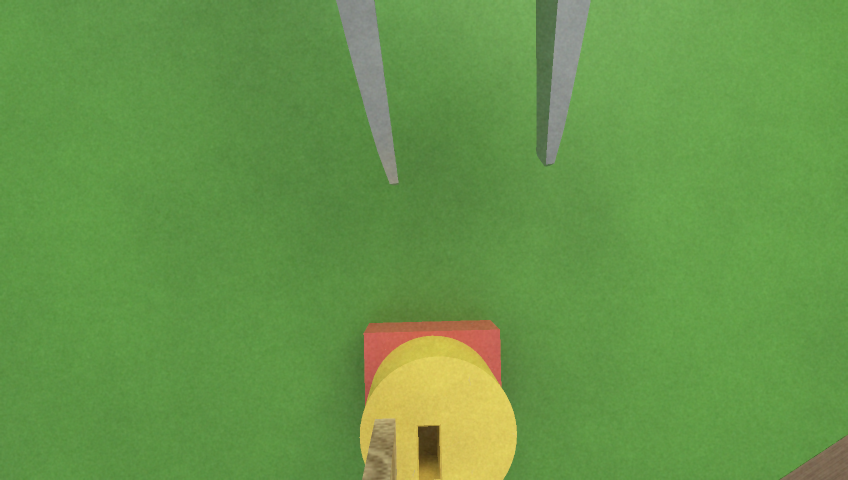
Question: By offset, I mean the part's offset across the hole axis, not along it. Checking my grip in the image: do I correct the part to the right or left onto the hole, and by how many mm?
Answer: Right, 17.1 mm
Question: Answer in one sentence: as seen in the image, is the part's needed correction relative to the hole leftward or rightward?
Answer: Its needed correction is rightward.
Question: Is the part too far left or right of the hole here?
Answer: left
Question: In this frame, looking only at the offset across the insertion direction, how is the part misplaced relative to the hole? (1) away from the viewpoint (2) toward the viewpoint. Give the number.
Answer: 2
